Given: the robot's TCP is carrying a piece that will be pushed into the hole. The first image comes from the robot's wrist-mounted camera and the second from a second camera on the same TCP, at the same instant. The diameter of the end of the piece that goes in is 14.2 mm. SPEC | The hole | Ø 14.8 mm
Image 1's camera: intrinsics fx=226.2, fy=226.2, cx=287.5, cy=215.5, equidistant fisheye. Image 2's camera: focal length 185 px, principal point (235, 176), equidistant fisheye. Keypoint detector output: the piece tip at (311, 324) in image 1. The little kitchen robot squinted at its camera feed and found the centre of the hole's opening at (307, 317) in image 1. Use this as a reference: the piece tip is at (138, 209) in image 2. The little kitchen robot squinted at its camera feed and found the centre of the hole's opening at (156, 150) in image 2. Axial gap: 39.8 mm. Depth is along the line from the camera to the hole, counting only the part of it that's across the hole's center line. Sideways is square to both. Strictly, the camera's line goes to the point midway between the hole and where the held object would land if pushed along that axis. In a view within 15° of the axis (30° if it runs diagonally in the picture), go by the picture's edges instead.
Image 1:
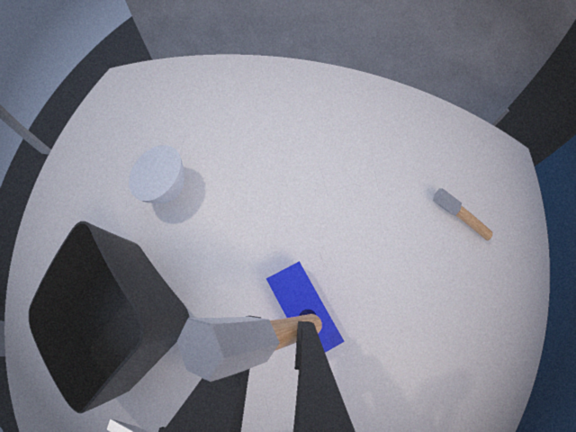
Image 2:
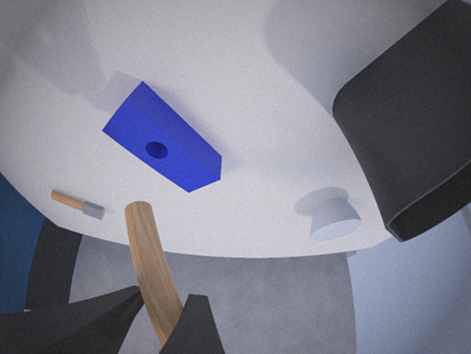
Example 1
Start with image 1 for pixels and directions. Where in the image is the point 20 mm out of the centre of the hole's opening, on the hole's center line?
(309, 320)

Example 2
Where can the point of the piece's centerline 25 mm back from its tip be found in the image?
(295, 329)

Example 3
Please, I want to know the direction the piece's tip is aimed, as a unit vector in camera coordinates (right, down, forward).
[0.43, 0.33, 0.84]

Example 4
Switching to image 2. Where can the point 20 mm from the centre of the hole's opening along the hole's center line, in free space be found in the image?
(147, 176)

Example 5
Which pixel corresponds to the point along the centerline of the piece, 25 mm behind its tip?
(148, 258)

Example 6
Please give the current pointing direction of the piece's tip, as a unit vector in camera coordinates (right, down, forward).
[-0.43, -0.72, 0.54]

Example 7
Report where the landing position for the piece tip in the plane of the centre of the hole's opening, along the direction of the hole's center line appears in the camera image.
(157, 150)

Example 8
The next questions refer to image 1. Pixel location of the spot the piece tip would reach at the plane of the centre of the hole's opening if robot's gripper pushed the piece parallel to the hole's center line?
(306, 317)

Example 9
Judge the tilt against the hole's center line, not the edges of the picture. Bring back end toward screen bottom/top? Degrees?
Toward screen bottom, 3°

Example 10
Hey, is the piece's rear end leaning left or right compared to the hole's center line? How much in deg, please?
Left, 25 degrees

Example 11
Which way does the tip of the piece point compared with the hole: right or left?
Right
